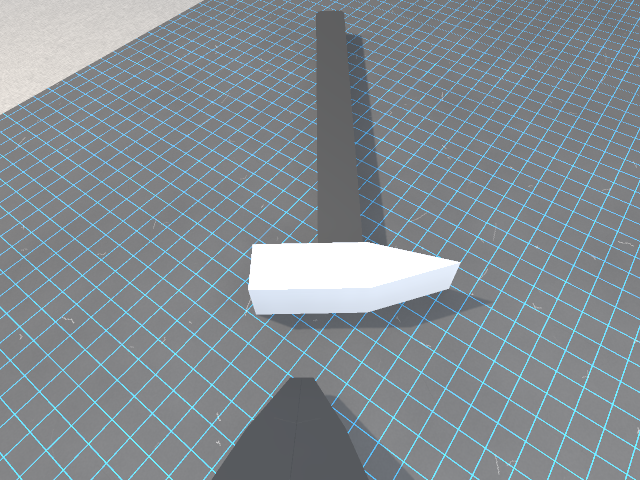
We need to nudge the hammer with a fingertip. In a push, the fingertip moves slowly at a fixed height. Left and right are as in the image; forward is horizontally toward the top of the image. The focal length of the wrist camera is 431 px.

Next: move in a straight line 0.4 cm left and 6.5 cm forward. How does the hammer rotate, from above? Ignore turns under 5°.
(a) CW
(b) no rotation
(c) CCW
a

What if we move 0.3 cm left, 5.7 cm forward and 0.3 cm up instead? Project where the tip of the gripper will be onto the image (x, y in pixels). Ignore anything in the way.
[297, 247]
